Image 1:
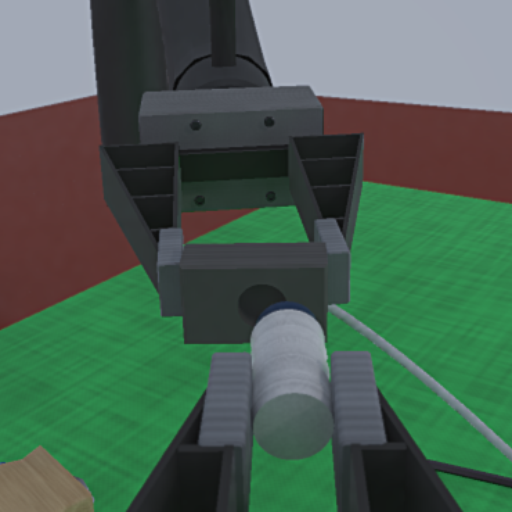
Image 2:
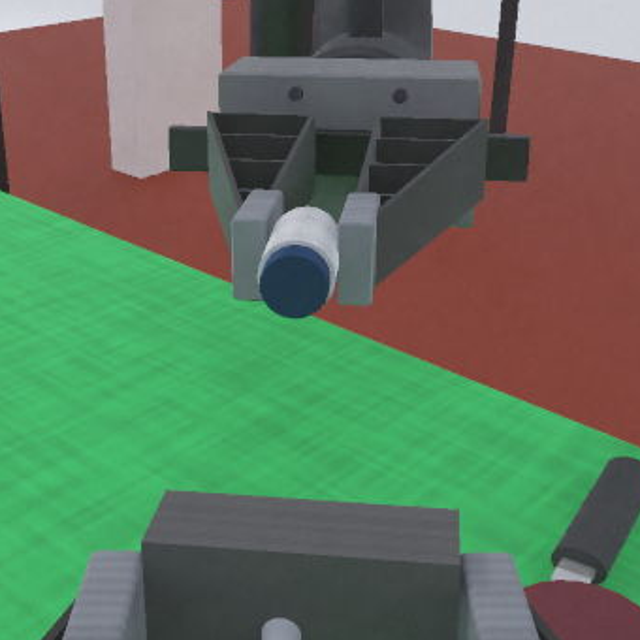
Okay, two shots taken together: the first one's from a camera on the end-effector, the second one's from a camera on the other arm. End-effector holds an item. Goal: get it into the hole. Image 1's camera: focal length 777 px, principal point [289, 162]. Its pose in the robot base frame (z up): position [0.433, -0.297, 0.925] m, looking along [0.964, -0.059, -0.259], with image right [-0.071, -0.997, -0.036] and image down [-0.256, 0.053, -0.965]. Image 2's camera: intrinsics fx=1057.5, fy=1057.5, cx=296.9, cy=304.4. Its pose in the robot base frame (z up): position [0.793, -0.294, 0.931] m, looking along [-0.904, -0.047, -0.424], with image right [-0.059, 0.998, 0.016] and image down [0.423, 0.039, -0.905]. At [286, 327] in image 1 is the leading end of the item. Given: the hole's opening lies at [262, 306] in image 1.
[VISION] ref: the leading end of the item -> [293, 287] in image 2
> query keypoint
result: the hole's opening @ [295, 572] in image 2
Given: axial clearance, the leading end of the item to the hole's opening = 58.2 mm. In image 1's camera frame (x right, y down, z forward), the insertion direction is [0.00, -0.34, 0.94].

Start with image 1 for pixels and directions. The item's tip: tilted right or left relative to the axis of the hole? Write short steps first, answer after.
Tip at [286, 327]
30 mm back along its center line: [292, 410]
If it were straight, that would be at [286, 410]
The difference has a component of 5.8 px right
At about 5.15 px/mm, that's 5.8 / 5.15 = 1.1 mm
Its tail end leans asin(1.1 / 30) = 2° that way, so its tip points left
Answer: left

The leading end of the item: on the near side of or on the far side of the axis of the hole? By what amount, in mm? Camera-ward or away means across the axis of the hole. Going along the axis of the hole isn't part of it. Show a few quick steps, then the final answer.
Image 1: tip at [286, 327], hole at [262, 306]
Image 2: tip at [293, 287], hole at [295, 572]
Let g be the gap along the axis, d the offset away from image 1's camera, and s the offset to the right in image 1
s ≈ 6.6 mm
In image 1 it looks 4.5 mm out along the axis: 0.5 g + 0.86 d - 0.02 s = 4.5
In image 2 it looks 55.0 mm out along the axis: 0.58 g - 0.8 d - 0.19 s = 55.0
Solving: g = 57.9 mm, d = -28.3 mm
Answer: 28.3 mm to the near side

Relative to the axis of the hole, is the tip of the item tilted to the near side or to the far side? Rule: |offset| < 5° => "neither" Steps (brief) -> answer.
If it were straight, the item would be seen about 32° from end-on
It's seen about 32° from end-on
Its tail end leans 32 - 32 = 0°
Answer: neither
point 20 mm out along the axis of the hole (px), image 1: [260, 342]
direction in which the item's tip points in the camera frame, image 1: [-0.04, -0.33, 0.94]
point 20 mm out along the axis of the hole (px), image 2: [309, 507]
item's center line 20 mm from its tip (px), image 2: [302, 257]
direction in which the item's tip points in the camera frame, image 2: [-0.09, 0.35, -0.93]
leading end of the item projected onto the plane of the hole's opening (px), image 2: [244, 411]
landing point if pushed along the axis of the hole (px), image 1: [286, 223]
